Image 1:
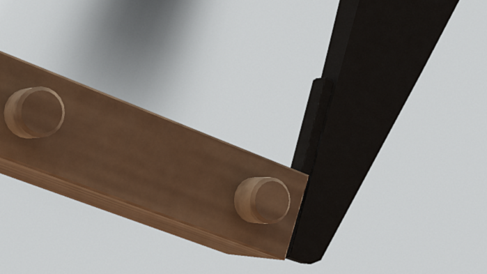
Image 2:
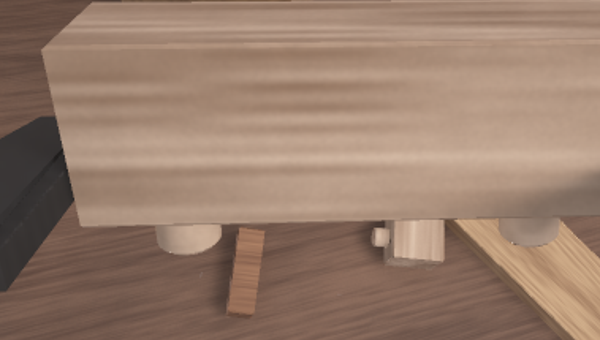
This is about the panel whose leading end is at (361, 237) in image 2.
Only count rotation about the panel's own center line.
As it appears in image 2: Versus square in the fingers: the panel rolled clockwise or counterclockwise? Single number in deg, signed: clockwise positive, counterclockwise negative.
-2
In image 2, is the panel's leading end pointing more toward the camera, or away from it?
away
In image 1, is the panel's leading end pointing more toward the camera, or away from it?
toward
